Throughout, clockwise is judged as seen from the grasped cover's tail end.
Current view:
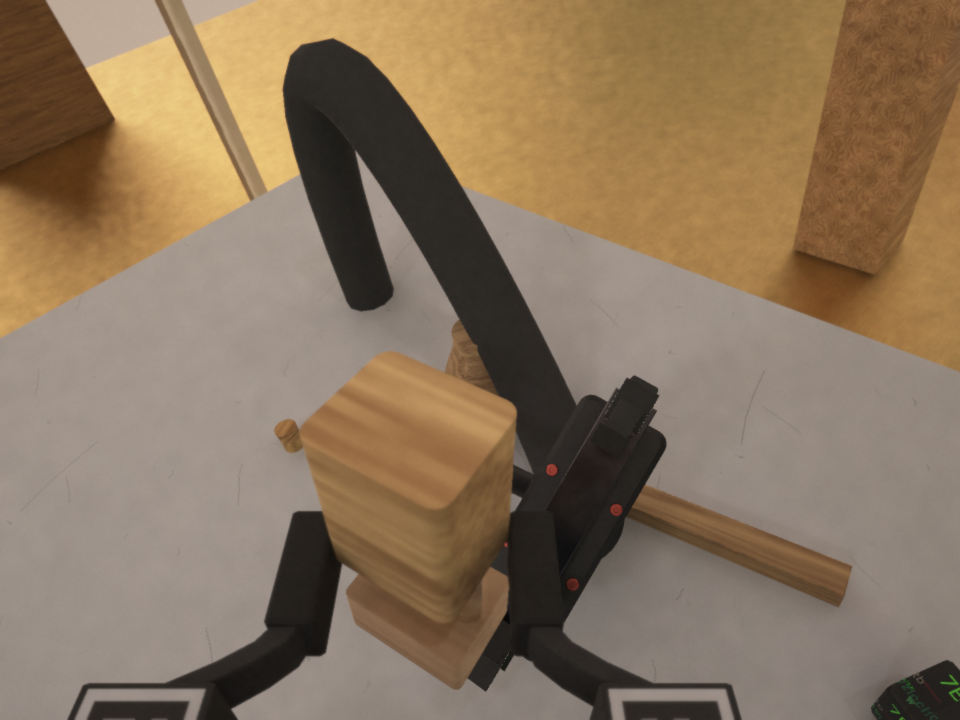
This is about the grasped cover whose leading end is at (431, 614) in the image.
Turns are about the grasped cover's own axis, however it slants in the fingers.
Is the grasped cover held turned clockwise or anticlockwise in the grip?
Clockwise
